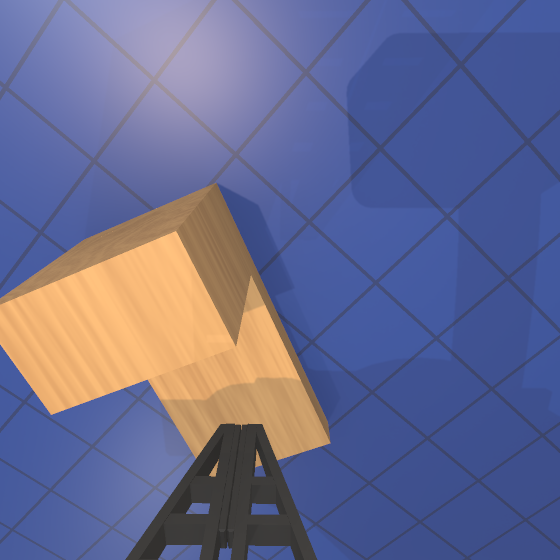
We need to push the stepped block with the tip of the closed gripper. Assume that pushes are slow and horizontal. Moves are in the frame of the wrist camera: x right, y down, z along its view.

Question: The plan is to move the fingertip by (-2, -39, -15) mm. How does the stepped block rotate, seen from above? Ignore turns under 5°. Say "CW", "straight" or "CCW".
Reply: CCW

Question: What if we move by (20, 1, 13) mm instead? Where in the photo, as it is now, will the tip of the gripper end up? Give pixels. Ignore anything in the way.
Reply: (325, 417)

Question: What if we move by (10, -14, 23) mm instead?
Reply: (286, 352)
